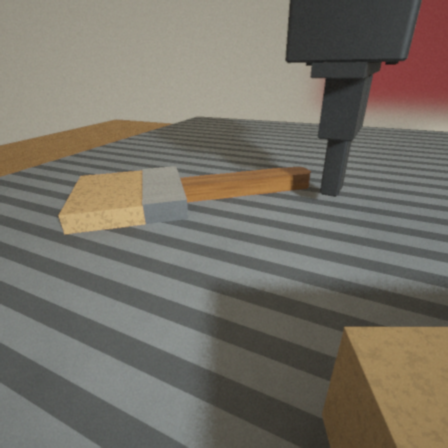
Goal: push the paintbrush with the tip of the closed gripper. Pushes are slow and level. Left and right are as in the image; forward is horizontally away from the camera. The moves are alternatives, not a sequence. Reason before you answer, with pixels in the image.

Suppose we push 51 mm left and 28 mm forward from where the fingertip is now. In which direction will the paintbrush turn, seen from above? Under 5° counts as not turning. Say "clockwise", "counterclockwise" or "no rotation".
Center of mass: [169, 190]
Path: [331, 191] to [250, 177]
Looking along the push, its line passes 43 mm right of the center of mass.
Pushing on the right turns it counterclockwise.
Answer: counterclockwise

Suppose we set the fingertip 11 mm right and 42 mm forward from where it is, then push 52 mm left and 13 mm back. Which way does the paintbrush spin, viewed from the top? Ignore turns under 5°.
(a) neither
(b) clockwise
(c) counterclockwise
Center of mass: [169, 190]
Path: [328, 170] to [264, 177]
Looking along the push, its line passes 2 mm right of the center of mass.
That leaves almost no lever to turn it.
Answer: a

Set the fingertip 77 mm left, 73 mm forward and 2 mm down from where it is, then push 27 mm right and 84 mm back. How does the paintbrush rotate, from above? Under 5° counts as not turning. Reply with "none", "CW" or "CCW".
Center of mass: [169, 190]
Path: [217, 163] to [257, 202]
Looking along the push, its line passes 50 mm left of the center of mass.
Pushing on the left turns it clockwise.
Answer: CW

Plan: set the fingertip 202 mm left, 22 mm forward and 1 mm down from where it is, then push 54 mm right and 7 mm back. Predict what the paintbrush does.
Center of mass: [169, 190]
Path: [44, 185] to [115, 187]
Looking along the push, its line passes 1 mm right of the center of mass.
That leaves almost no lever to turn it.
Answer: It slides along with almost no turn.

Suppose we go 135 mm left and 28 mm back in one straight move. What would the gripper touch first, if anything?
Path of the gripper's tip: [331, 191] to [113, 213]
Height above the table: 9 mm to 9 mm
After 88 mm, a finger hits the paintbrush at [187, 203].
Answer: The paintbrush
